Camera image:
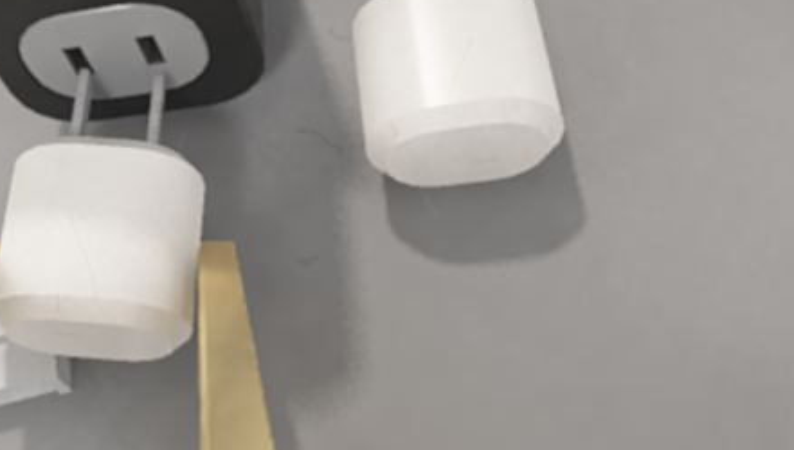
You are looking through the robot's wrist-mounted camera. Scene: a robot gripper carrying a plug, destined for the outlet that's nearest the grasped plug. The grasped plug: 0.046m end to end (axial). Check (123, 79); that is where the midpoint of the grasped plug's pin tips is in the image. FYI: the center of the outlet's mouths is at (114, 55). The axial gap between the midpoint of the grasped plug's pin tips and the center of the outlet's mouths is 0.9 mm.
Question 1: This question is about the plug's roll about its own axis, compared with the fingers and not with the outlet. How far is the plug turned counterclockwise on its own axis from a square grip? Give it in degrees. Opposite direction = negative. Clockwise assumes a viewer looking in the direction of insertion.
0
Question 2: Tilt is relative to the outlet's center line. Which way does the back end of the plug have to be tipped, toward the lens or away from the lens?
Toward the lens
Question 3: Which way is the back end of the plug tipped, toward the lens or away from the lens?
Away from the lens
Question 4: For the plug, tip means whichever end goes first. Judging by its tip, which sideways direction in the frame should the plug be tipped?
Left
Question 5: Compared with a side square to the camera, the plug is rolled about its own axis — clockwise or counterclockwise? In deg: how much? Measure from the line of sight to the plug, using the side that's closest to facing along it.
7° counterclockwise
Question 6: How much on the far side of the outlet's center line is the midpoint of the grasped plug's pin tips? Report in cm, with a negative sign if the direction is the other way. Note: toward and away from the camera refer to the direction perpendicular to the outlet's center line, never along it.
0.57
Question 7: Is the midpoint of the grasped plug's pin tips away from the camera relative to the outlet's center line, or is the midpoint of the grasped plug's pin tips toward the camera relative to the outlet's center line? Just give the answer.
Away
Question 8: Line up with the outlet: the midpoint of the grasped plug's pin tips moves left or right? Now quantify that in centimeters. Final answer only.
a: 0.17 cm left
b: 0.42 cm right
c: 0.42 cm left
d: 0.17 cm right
a
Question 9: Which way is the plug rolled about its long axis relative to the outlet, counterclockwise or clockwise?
Clockwise
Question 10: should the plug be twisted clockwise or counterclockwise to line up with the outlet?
counterclockwise
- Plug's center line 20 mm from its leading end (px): (109, 184)
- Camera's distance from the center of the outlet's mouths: 17.7 cm
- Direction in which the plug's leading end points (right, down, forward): [0.08, -0.86, 0.50]
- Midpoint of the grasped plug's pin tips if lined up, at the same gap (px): (114, 60)
